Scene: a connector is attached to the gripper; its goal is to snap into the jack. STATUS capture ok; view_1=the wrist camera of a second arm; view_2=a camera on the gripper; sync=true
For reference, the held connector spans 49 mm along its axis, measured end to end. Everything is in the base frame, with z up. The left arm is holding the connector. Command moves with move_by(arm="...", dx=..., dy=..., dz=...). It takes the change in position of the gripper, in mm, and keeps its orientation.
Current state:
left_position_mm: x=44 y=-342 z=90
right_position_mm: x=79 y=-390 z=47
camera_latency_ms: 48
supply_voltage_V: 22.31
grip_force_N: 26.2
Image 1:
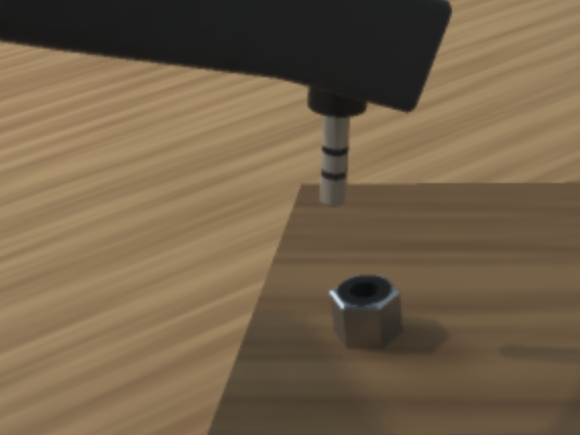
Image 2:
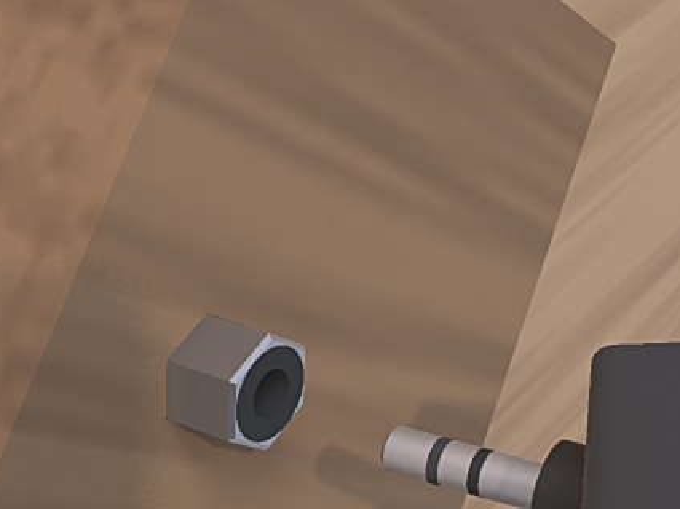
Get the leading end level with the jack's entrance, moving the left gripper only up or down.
move_by(arm="left", dx=0, dy=0, dz=-15)
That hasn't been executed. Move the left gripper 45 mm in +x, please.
move_by(arm="left", dx=45, dy=0, dz=0)
